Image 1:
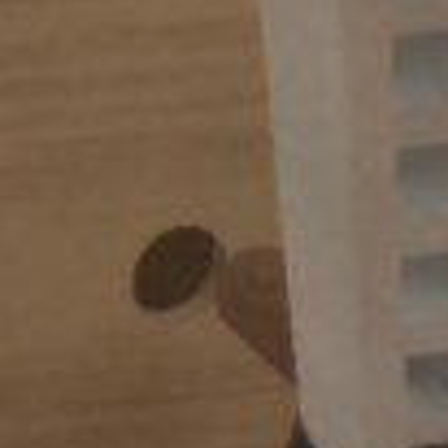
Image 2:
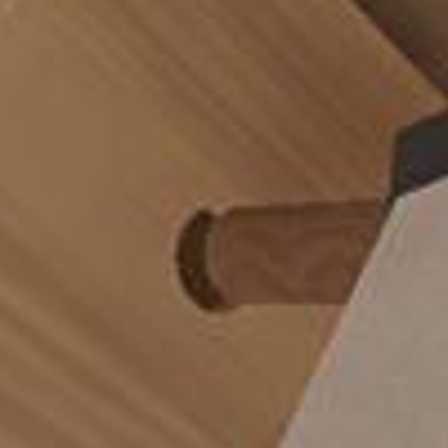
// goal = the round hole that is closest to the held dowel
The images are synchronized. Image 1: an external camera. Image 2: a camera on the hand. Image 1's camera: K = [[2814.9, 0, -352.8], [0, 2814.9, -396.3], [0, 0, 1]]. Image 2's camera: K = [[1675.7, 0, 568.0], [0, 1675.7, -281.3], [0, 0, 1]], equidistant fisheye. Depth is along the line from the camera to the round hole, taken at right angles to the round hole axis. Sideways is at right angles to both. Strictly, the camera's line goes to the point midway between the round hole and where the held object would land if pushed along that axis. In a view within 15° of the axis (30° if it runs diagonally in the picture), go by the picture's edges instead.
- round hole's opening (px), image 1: [180, 275]
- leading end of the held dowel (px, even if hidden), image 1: [253, 285]
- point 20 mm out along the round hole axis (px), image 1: [293, 380]
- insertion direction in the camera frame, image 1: [-0.26, -0.19, 0.95]
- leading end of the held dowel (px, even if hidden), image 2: [237, 255]
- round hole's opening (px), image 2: [218, 260]
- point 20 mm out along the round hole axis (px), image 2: [388, 256]
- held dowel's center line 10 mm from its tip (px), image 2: [323, 253]
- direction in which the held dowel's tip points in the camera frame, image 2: [-0.78, 0.23, 0.58]
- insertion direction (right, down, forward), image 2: [-0.78, 0.23, 0.58]
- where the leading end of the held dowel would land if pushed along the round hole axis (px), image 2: [183, 255]
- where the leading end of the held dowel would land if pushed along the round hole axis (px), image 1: [216, 252]
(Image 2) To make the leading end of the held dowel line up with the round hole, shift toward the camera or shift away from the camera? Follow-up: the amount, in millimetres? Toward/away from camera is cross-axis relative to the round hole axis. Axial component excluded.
away, 4 mm
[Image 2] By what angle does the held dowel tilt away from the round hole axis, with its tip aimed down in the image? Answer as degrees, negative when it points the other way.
0
